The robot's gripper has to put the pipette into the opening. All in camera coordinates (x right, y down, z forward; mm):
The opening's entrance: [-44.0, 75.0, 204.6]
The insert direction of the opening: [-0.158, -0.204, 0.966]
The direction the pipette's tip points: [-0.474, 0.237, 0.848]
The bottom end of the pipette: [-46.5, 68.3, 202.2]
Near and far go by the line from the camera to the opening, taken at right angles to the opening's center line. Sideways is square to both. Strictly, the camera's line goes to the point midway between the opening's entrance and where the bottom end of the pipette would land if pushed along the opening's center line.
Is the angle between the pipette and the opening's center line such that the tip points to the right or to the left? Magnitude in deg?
Left, 17 degrees
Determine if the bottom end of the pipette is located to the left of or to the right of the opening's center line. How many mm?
Left, 3.5 mm
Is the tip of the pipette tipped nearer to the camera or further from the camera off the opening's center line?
Further
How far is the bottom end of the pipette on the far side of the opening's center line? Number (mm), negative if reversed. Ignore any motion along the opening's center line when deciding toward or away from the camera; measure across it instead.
-6.7
